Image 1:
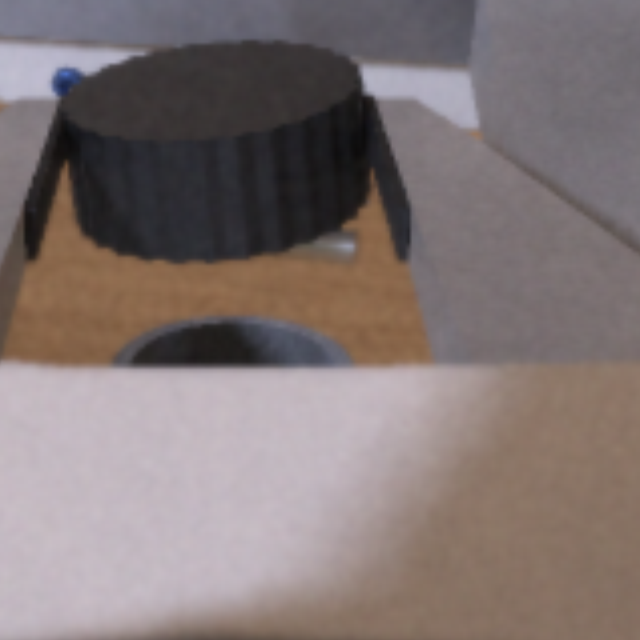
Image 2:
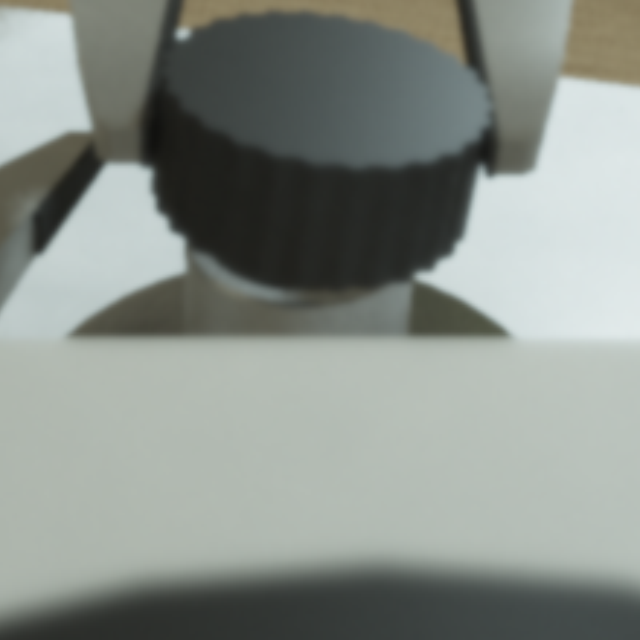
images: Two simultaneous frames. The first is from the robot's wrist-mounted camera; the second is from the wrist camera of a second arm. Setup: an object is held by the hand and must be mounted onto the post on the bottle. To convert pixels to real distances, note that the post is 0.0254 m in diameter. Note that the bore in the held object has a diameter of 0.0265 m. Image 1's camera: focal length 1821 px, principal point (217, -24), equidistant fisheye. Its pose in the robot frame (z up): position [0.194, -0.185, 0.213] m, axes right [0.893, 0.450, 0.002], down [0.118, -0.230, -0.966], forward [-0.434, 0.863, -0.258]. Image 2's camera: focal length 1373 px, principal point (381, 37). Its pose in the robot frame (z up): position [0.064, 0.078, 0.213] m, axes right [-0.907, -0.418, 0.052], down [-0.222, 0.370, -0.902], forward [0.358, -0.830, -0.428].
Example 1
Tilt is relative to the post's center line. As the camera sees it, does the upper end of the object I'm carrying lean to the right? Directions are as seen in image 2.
Yes
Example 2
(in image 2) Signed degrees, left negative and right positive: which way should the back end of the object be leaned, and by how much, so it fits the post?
-6°
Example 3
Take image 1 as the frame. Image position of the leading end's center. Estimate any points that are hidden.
(223, 201)
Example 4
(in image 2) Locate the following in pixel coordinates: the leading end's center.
(310, 196)
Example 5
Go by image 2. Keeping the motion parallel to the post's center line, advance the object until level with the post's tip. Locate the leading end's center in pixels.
(306, 305)
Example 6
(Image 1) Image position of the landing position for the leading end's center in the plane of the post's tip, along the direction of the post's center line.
(222, 313)
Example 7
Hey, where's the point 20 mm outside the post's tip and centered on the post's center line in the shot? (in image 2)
(305, 75)
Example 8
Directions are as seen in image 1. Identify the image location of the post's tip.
(232, 366)
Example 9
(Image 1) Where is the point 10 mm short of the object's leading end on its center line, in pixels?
(213, 113)
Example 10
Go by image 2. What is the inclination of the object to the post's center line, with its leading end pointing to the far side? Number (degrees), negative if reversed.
0
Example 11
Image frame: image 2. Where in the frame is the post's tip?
(299, 235)
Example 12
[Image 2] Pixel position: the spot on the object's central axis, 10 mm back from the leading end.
(324, 107)
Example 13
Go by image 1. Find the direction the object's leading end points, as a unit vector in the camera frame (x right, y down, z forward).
[0.10, 0.96, 0.26]
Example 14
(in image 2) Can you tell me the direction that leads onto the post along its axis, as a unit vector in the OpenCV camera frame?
[-0.05, 0.90, 0.43]
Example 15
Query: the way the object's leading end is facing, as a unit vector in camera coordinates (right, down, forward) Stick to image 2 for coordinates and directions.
[-0.16, 0.90, 0.42]
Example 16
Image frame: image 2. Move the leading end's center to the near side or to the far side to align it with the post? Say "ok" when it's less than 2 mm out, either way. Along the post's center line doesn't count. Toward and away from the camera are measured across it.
Far side
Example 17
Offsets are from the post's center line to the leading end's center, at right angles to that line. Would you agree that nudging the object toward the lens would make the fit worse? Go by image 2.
Yes
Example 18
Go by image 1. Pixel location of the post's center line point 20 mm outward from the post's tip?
(233, 185)
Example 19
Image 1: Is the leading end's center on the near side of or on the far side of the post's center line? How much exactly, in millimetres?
13 mm to the far side
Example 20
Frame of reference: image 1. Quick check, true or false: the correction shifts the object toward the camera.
True
